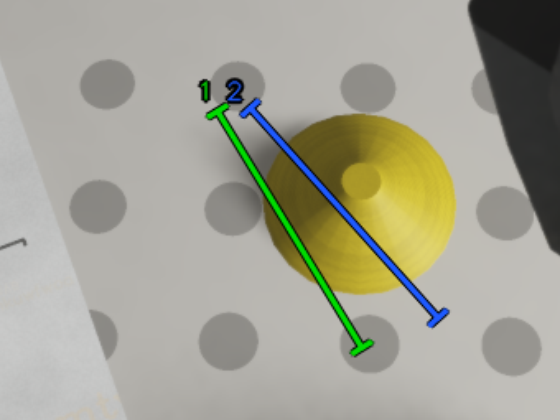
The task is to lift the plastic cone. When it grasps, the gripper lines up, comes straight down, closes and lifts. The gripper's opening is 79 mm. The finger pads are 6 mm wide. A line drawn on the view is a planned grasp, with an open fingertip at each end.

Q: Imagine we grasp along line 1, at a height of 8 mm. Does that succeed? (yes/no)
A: no
